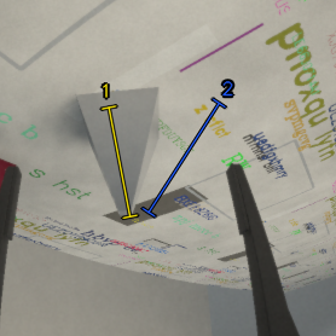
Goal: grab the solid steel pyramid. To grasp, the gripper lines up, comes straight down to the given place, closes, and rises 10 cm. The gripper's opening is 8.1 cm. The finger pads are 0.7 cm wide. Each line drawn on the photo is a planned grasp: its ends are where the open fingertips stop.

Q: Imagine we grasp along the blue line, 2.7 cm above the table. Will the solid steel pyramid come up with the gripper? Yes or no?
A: No
